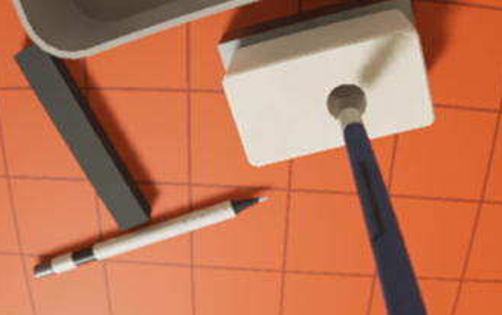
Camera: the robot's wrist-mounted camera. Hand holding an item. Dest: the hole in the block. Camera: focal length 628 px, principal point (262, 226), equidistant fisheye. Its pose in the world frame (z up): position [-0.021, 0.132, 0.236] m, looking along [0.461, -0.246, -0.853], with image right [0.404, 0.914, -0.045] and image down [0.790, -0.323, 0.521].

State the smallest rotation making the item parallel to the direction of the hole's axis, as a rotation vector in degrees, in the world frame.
[2, -2, 0]
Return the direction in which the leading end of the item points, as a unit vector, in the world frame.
[-0.03, -0.03, -1.00]
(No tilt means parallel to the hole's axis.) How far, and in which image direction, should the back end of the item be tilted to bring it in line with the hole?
2° to the left
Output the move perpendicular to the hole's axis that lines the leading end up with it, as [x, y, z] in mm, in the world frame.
[-1.7, 0.7, 0.0]
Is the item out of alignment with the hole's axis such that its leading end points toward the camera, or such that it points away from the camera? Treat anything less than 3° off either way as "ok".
ok
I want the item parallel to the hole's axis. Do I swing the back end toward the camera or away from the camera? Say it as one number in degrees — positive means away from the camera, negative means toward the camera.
-1
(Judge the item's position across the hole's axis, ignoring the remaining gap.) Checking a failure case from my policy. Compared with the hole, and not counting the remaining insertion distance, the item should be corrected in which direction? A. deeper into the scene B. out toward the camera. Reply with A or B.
B
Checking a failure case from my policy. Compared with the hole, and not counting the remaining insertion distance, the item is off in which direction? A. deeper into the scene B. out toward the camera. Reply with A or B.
A
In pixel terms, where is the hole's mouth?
(347, 102)
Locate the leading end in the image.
(349, 117)
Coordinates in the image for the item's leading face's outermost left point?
(340, 119)
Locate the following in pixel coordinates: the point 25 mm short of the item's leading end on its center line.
(358, 147)
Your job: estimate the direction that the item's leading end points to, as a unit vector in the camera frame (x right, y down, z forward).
[0.00, -0.53, 0.85]
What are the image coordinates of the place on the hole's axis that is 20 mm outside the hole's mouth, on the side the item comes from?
(351, 123)
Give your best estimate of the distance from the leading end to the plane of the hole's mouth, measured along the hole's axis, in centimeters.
1.05 cm
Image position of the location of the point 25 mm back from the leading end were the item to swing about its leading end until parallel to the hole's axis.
(355, 146)
